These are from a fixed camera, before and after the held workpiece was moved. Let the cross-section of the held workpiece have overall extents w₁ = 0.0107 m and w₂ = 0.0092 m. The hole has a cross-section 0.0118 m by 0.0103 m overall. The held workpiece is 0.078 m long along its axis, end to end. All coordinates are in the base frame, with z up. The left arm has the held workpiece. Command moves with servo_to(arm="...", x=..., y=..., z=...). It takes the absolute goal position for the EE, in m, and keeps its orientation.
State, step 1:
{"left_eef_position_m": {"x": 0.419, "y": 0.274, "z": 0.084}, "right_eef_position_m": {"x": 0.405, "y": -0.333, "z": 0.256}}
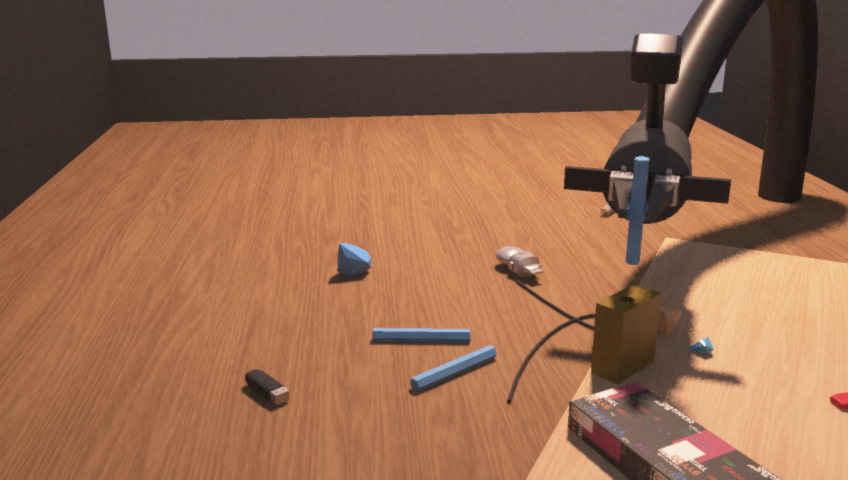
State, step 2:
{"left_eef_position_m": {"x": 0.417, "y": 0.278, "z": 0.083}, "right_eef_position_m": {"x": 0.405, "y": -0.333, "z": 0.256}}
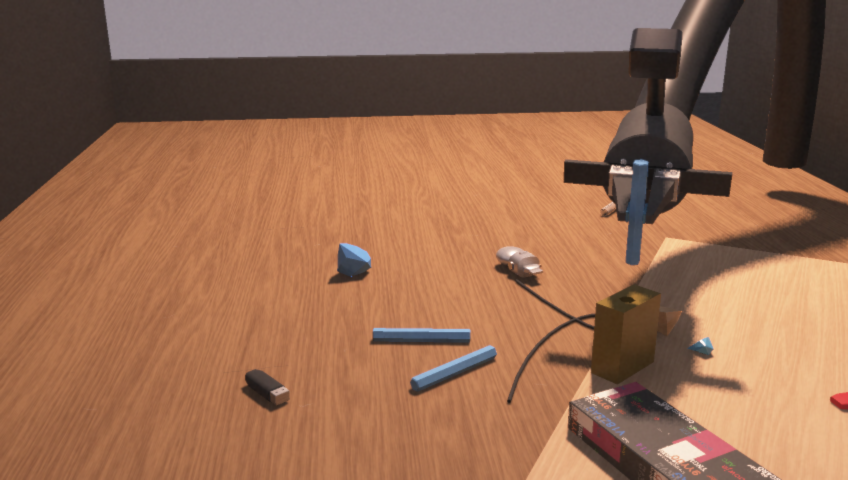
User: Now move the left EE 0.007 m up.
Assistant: servo_to(arm="left", x=0.417, y=0.278, z=0.090)
